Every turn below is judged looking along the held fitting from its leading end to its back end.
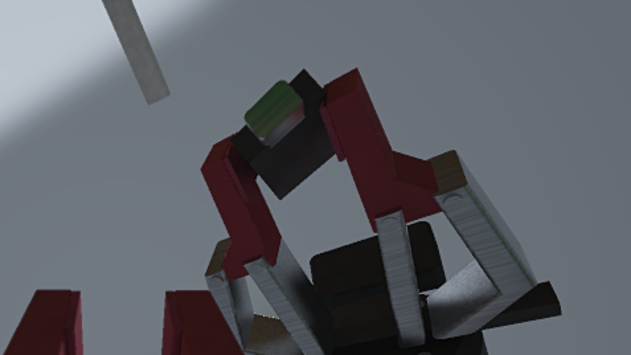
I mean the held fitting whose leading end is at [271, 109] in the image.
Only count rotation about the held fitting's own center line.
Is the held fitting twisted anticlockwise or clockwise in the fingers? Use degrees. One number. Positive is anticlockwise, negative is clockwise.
22
